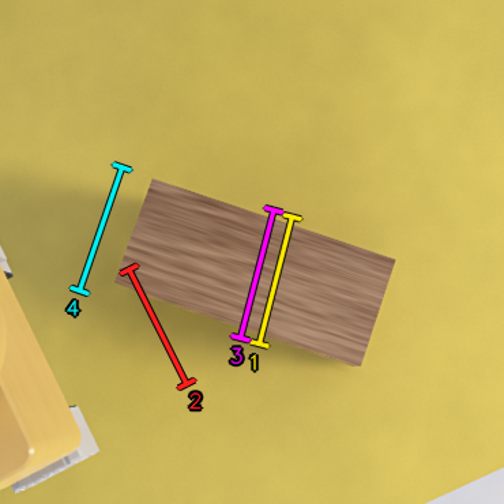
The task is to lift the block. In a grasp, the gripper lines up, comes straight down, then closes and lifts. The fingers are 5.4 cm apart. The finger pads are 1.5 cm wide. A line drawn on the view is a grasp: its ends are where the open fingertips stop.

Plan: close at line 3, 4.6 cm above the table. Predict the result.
It's held firmly, and lifts cleanly.
